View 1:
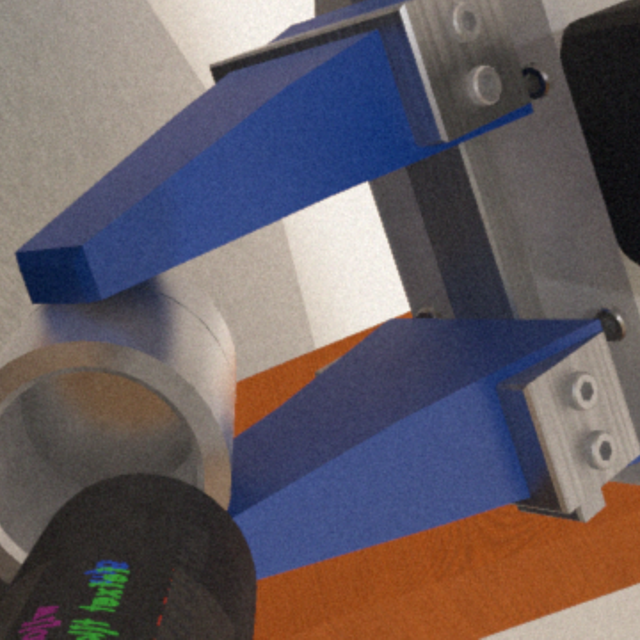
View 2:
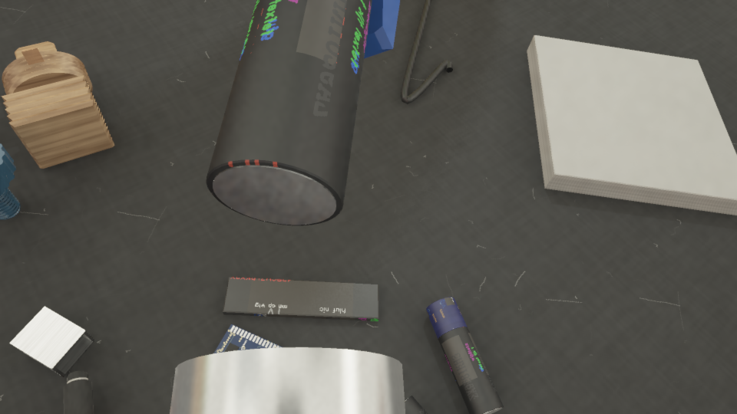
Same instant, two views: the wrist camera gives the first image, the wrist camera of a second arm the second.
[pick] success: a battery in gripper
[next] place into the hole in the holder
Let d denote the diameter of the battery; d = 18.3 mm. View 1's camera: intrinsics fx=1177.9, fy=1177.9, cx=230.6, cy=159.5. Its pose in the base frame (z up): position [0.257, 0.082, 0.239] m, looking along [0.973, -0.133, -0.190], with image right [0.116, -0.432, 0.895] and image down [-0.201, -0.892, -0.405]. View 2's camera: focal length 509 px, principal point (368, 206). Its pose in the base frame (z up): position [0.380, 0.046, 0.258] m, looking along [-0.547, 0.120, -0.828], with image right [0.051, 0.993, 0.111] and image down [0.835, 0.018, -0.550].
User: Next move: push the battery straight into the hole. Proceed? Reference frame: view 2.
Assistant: Not yet. Tilt the battery's rear end 8° to the left and 2° away from the viewer, pivoting on its tip. Shift the battery 3 mm to the right and 7 mm away from the viewer. Then slide it straight in.
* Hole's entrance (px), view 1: (88, 478)
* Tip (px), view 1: (143, 584)
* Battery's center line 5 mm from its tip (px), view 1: (135, 609)
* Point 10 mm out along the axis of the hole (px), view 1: (72, 525)
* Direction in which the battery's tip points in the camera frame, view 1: [0.05, -0.02, 1.00]
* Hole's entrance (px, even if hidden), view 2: (292, 371)
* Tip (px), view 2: (275, 198)
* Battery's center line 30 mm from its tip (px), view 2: (309, 33)
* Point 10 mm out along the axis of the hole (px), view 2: (294, 295)
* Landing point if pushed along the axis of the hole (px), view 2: (266, 361)
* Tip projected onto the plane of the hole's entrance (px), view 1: (164, 473)

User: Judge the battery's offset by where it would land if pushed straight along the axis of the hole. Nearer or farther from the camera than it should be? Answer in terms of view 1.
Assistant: nearer

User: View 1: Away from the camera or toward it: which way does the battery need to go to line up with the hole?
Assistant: away
